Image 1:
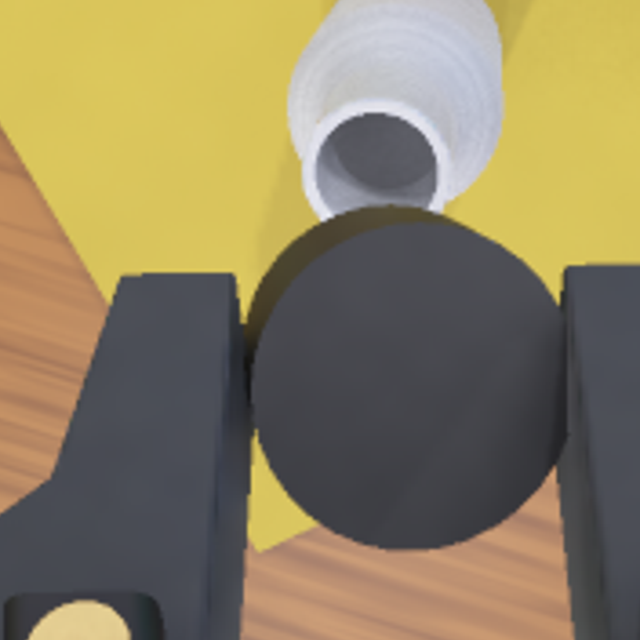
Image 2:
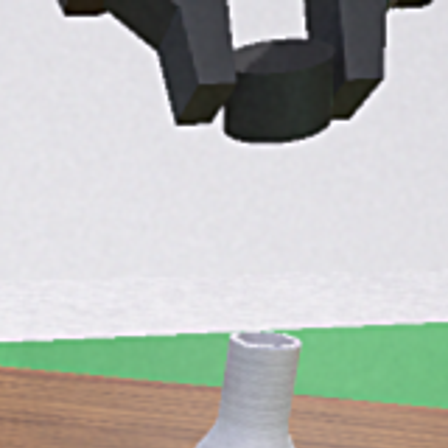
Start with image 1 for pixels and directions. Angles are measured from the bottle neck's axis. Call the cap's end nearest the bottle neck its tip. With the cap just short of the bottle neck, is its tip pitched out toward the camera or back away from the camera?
Back away from the camera
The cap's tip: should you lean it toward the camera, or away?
toward
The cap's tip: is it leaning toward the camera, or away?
away
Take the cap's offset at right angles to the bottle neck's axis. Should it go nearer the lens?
Yes
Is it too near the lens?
No
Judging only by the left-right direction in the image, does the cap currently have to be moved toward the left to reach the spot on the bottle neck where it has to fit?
Yes
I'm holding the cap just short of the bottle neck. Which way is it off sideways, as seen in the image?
Right.
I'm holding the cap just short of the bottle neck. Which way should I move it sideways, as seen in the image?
Left.
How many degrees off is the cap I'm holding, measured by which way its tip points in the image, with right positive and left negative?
-9°
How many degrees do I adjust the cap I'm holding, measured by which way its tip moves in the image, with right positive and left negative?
9°
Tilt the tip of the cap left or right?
Right
